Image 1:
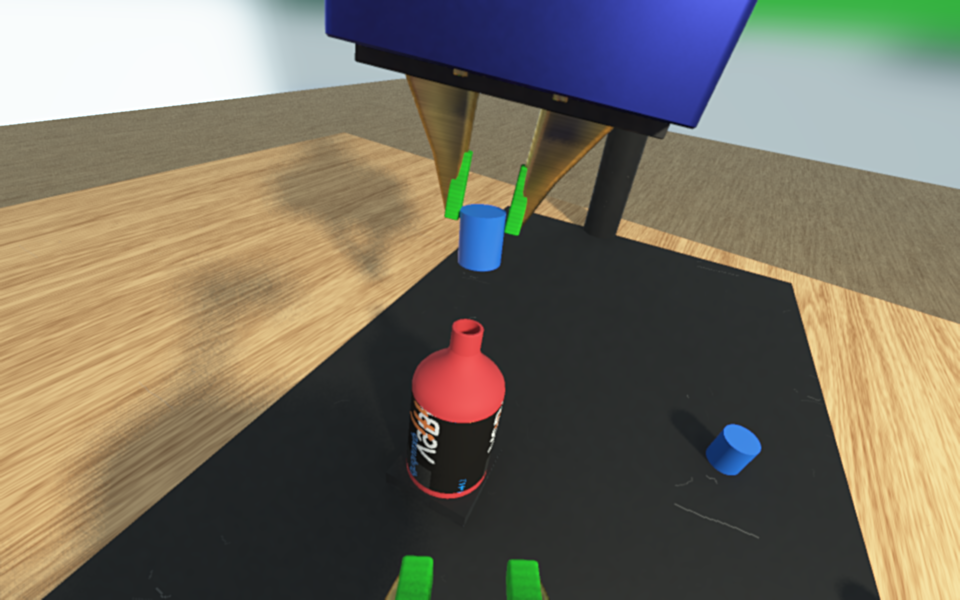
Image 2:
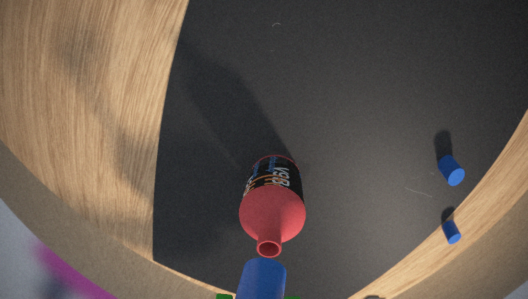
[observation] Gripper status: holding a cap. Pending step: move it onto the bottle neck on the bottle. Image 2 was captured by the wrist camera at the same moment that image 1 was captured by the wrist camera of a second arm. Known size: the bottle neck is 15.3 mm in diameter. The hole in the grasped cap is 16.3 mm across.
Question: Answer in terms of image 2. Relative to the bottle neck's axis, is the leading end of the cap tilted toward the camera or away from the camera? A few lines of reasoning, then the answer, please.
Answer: Leading end at [265, 270]
10 mm back along its center line: [261, 287]
If it were straight, that would be at [263, 286]
The difference has a component of 0.6 px away from the camera
At about 1.25 px/mm, that's 0.6 / 1.25 = 0.5 mm
Its tail end leans asin(0.5 / 10) = 3° that way, so its leading end points toward the camera
=> Toward
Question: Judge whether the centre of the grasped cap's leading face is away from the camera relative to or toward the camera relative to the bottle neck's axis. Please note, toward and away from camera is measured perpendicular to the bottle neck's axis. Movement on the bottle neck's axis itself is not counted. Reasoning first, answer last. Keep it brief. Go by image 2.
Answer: Image 2: leading end at [265, 270], bottle neck at [268, 249]
Image 1: leading end at [478, 262], bottle neck at [468, 327]
Let g be the gap along the axis, d the offset away from image 2's camera, and s the offset to the right in image 2
s ≈ -0.8 mm
In image 2 it looks 10.8 mm out along the axis: 0.7 g + 0.72 d = 10.8
In image 1 it looks 32.0 mm out along the axis: 0.84 g - 0.54 d - 0.05 s = 32.0
Solving: g = 29.3 mm, d = -13.5 mm
=> Toward
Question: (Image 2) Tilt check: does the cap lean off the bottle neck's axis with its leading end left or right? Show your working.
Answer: Leading end at [265, 270]
10 mm back along its center line: [261, 287]
If it were straight, that would be at [263, 286]
The difference has a component of 1.4 px left
At about 2.21 px/mm, that's 1.4 / 2.21 = 0.6 mm
Its tail end leans asin(0.6 / 10) = 3° that way, so its leading end points right
=> Right
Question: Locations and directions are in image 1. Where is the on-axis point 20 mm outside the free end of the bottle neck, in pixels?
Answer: [473, 291]
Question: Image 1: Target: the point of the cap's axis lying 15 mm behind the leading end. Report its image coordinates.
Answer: [481, 232]
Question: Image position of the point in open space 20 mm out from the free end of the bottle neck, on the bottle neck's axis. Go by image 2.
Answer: [266, 273]
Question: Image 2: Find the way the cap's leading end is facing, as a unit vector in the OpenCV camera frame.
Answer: [0.15, -0.38, 0.91]
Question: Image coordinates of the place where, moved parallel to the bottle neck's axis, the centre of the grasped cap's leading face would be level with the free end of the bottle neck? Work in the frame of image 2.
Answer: [269, 233]
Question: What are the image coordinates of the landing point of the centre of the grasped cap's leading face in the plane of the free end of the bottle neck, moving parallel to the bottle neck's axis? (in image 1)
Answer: [470, 313]
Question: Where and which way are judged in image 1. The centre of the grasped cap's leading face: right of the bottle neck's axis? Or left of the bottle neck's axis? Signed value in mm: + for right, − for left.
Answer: 0.3
